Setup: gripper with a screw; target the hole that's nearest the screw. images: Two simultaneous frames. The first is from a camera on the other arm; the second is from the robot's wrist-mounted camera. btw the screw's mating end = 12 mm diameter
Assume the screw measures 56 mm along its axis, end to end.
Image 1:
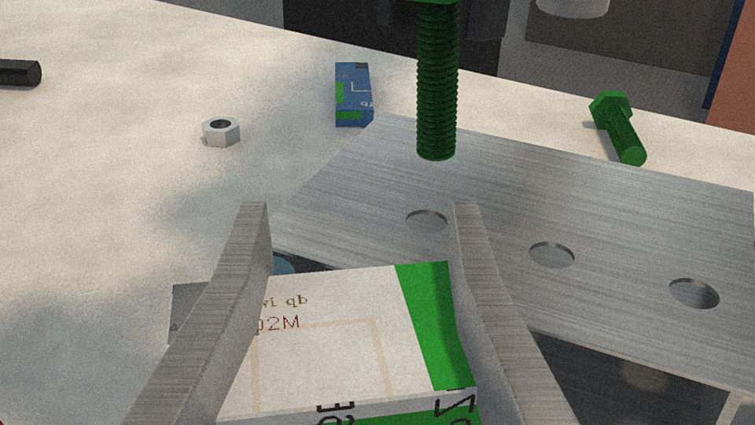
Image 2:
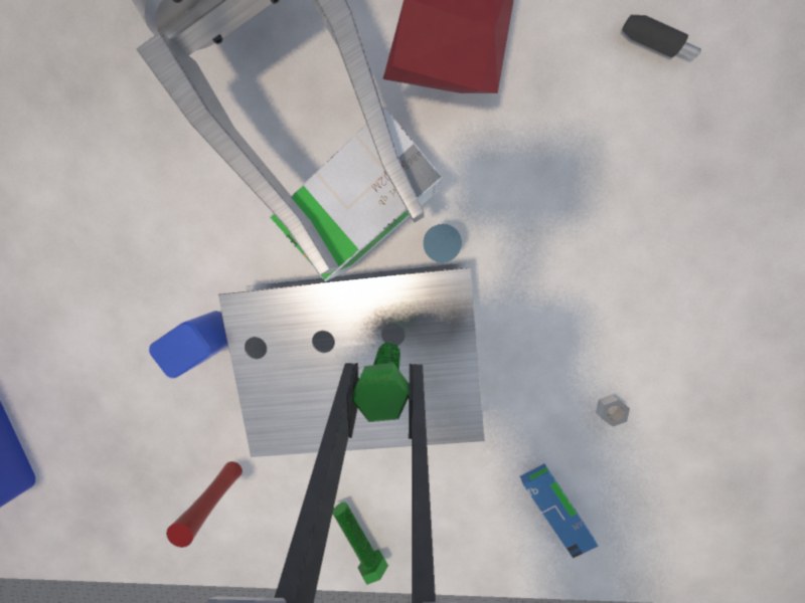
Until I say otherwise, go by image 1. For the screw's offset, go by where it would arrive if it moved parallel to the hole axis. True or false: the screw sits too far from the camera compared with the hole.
True
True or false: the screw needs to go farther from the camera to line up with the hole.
False
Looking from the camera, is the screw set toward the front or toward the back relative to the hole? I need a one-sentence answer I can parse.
It is set toward the back.
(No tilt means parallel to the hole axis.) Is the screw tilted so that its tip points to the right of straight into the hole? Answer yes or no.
yes
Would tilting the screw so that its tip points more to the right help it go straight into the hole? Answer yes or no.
no
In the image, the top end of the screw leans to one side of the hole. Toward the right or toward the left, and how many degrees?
Toward the left, 3°
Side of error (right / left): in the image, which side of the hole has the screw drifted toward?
Right
